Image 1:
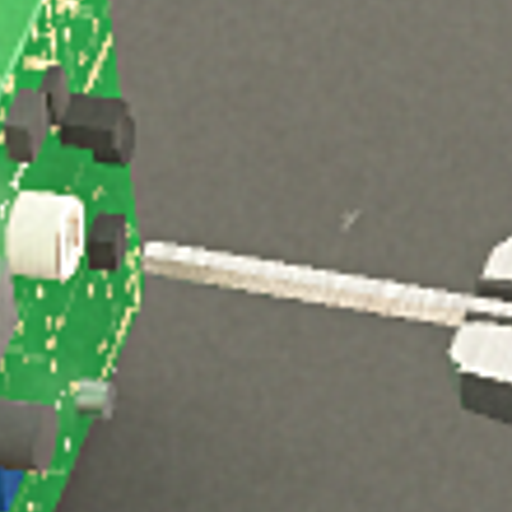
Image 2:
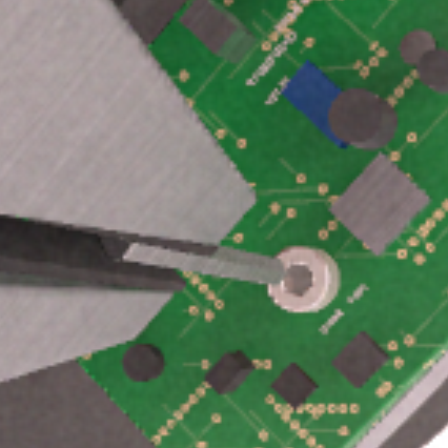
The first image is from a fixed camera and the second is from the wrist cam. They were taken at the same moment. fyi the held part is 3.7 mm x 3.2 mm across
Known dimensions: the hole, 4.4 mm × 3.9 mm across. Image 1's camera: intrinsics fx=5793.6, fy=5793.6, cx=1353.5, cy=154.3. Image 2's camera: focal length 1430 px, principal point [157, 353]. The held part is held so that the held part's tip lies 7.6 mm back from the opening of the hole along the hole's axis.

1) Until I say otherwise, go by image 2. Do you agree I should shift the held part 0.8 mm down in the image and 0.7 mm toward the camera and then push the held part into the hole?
Not yet. Tilt the held part's back end 2° down in the image and 2° away from the camera, pivoting on its tip. Twist it 8° clockwise, as seen from its back end. Then make that move, and push it straight in.
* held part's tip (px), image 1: [145, 257]
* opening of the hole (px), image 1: [72, 239]
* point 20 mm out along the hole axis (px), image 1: [264, 265]
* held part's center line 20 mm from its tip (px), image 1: [334, 289]
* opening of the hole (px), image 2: [296, 279]
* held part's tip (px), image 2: [273, 272]
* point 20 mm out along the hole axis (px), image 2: [246, 277]
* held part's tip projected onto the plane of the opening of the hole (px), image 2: [291, 272]
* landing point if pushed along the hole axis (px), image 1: [73, 247]
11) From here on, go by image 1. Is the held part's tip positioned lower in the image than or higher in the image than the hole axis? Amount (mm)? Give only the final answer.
0.8 mm lower
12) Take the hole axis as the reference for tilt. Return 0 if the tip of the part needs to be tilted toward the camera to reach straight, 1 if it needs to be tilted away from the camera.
0
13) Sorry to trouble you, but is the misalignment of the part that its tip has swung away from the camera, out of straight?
Yes
